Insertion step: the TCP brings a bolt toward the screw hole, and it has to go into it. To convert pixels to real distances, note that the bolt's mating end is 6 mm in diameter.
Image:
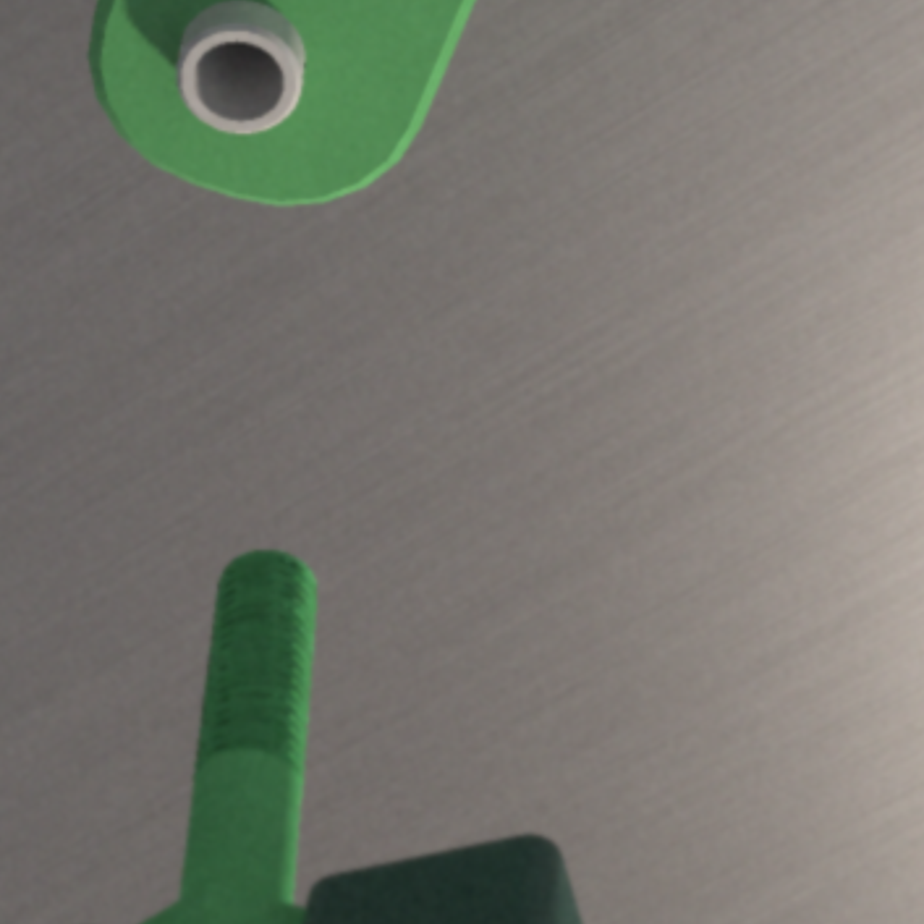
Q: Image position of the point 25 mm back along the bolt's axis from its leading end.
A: (236, 893)
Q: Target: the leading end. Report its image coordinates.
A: (268, 585)
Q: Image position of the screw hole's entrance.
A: (238, 81)
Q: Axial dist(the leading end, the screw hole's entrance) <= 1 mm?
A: no
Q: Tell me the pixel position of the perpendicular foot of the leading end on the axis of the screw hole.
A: (182, 444)
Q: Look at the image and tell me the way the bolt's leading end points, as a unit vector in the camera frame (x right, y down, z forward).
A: [-0.05, -0.56, 0.83]
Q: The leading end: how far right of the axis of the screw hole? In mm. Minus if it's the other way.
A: 5.9
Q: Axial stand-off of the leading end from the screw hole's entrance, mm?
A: 43.4 mm
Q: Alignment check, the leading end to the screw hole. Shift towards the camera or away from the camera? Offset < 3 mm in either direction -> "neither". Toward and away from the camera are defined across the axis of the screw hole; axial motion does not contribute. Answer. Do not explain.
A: towards
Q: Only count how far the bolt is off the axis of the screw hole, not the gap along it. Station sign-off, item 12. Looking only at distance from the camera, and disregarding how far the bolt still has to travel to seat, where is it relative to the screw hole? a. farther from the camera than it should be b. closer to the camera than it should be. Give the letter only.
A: a
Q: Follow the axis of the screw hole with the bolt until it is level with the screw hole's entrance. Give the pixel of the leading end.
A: (306, 207)
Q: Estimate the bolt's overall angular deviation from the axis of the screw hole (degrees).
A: 0 degrees
